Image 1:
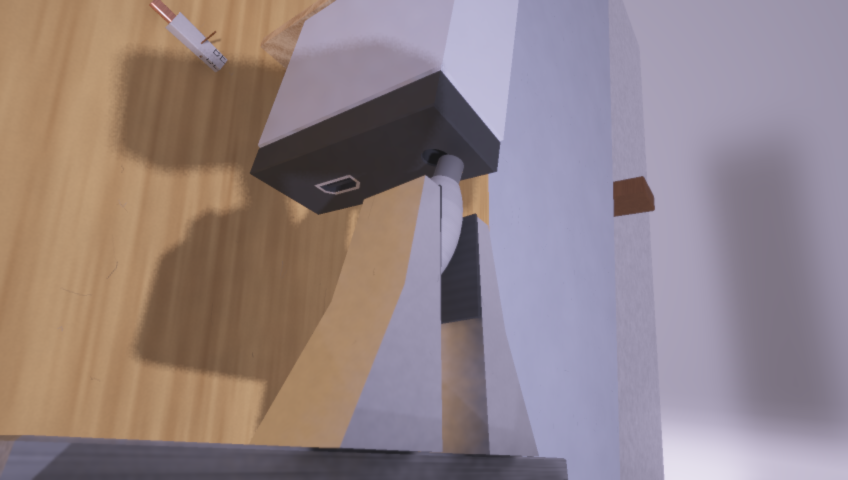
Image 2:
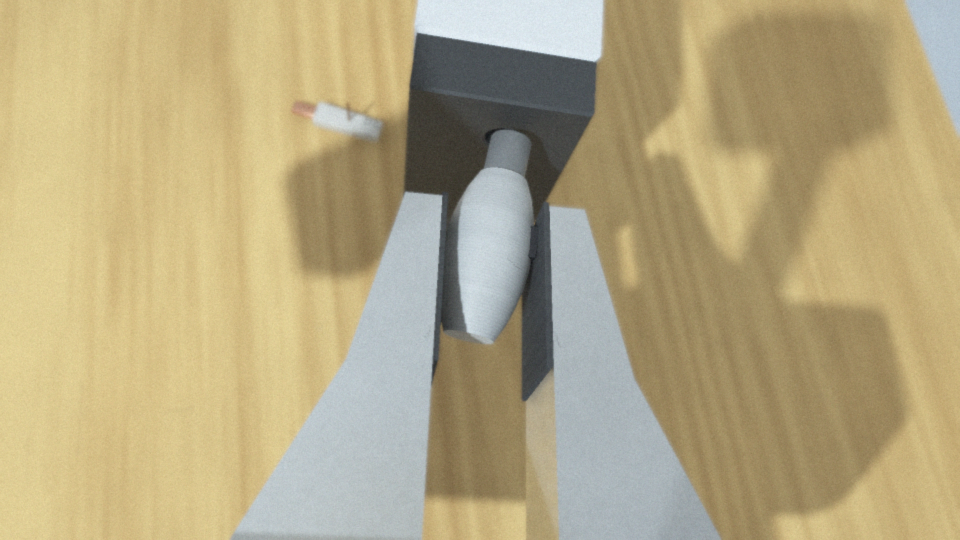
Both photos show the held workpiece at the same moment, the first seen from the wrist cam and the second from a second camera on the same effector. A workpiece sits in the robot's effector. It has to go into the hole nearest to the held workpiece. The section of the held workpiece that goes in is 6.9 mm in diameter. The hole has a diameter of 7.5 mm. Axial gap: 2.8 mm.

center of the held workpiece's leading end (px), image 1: [451, 162]
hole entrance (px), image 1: [435, 158]
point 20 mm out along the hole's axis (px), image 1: [423, 223]
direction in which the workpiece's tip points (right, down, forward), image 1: [0.27, -0.86, 0.43]
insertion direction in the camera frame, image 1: [0.16, -0.90, 0.40]
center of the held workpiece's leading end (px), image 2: [511, 139]
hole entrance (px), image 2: [505, 140]
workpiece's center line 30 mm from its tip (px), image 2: [474, 310]
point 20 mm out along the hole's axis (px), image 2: [496, 245]
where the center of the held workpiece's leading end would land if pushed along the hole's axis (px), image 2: [512, 125]
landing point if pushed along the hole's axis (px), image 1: [452, 154]
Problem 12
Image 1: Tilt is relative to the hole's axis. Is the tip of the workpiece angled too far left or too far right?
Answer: Too far right
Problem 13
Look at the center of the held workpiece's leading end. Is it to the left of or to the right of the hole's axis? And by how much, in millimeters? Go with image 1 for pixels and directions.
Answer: right, 4 mm
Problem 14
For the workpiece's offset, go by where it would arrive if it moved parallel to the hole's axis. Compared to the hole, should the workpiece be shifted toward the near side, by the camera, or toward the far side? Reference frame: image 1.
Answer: Toward the far side, 3 mm.
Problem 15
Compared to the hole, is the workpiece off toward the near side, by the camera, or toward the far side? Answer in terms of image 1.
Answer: Toward the near side, 3 mm.
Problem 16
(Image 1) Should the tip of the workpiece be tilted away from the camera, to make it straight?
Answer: No
